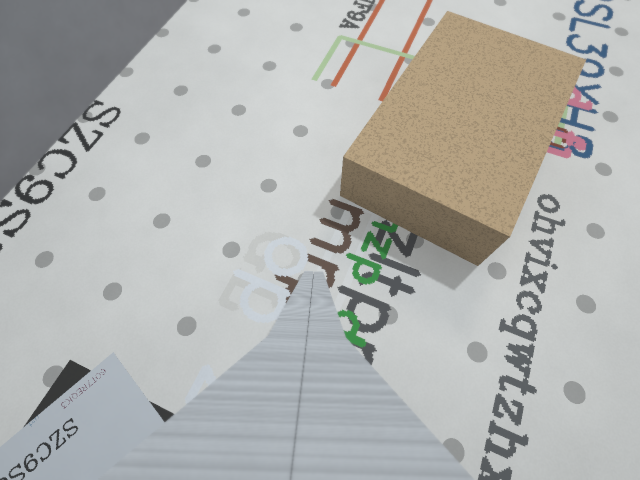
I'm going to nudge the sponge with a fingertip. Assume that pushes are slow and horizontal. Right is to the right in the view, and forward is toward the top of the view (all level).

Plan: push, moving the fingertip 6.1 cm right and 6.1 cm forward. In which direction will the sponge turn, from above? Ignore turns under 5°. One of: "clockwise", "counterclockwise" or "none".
none

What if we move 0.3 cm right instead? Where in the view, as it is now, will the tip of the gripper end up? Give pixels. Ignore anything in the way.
[320, 279]

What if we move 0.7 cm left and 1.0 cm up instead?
[295, 271]

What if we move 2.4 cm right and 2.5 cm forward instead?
[368, 225]
